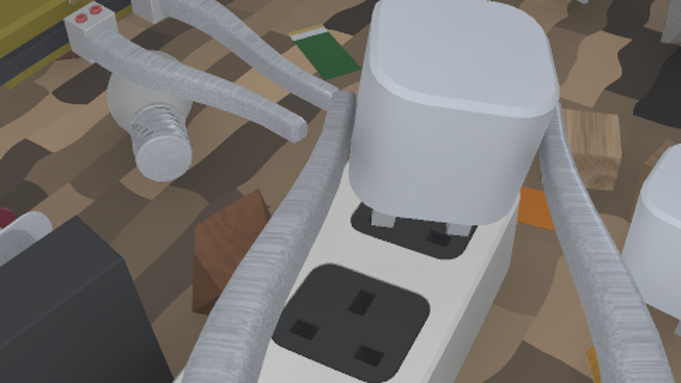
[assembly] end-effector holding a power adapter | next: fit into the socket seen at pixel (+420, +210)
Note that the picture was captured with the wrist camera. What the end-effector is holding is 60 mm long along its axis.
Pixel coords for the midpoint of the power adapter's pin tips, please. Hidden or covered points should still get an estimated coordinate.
(419, 201)
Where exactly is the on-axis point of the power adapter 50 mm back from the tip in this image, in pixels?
(457, 73)
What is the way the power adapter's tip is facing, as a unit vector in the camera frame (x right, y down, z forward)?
[-0.17, 0.70, 0.70]
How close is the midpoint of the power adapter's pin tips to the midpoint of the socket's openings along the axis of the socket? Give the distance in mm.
28.9 mm
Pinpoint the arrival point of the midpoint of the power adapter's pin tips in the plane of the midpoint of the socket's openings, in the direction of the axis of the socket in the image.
(418, 265)
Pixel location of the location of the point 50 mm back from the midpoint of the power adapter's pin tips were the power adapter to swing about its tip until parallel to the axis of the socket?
(422, 58)
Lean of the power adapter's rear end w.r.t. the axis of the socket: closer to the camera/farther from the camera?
closer
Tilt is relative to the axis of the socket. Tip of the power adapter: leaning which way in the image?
Left
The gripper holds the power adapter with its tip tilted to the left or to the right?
The tip is tilted to the left.
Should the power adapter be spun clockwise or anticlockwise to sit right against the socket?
clockwise
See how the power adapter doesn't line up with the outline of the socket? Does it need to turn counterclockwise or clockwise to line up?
clockwise
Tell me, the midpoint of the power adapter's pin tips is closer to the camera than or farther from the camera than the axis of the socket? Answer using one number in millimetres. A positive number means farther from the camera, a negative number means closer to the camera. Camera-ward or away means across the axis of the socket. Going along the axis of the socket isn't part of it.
-25.5
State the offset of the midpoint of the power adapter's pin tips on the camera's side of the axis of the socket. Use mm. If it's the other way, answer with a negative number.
25.5
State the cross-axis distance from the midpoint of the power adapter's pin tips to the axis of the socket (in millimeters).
25.5 mm
